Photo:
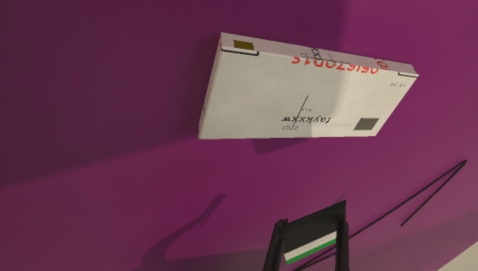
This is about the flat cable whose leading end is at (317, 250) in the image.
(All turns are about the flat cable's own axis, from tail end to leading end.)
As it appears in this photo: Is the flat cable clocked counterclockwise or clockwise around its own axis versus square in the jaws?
counterclockwise

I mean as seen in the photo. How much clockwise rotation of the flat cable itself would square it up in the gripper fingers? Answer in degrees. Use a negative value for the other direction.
22

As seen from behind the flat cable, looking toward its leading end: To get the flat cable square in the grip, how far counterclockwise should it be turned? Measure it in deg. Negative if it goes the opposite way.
-22

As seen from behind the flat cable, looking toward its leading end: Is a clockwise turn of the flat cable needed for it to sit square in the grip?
yes
